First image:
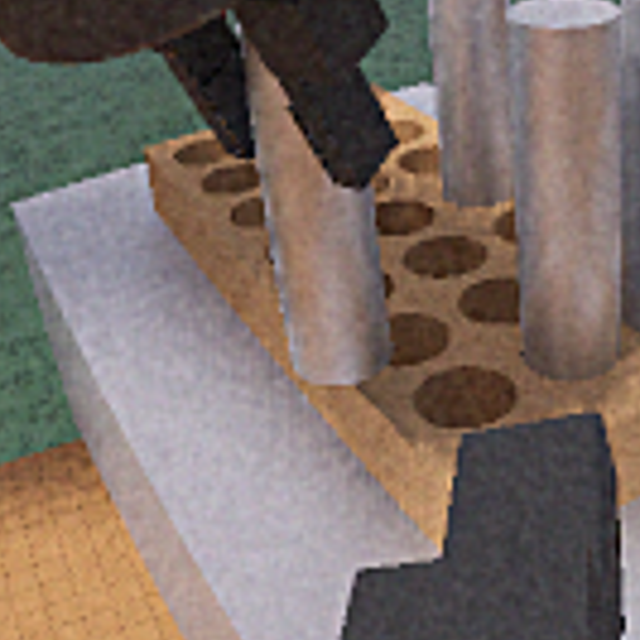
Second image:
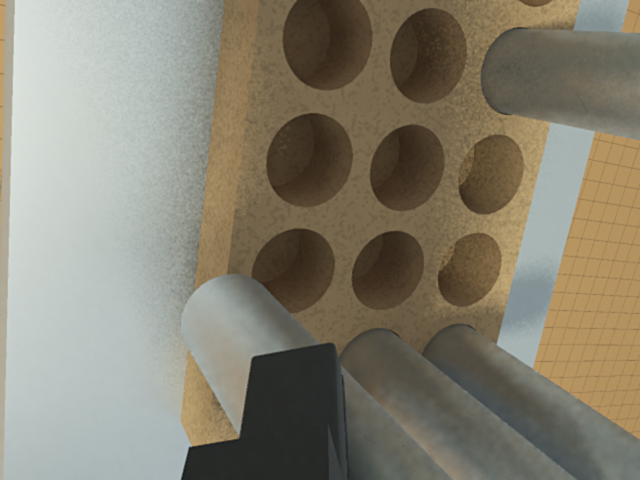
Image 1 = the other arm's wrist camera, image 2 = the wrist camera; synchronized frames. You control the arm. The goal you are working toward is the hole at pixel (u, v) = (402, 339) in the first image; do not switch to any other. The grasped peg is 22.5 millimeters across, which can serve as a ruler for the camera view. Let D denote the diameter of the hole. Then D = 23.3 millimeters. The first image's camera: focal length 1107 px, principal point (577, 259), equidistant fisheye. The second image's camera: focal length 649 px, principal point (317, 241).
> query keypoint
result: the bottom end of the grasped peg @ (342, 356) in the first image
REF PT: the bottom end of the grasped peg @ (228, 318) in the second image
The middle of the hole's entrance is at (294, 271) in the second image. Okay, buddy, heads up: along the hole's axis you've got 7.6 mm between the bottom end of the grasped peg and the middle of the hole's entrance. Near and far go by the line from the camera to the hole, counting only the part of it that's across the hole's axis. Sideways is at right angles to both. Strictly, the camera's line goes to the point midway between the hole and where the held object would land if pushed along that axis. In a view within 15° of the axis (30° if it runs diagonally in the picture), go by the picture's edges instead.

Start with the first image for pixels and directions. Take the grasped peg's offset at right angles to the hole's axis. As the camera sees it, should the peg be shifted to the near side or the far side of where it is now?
the far side
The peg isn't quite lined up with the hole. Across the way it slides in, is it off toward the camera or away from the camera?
toward
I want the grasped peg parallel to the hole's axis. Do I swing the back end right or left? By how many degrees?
0 deg
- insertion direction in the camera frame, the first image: [0.02, 0.87, 0.49]
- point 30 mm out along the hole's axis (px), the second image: (349, 319)
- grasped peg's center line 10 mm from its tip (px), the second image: (241, 336)
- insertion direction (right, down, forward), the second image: [-0.43, -0.30, 0.85]
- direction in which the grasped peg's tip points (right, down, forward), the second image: [-0.43, -0.30, 0.85]
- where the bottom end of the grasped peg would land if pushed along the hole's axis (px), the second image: (218, 306)
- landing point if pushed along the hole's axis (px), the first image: (346, 384)
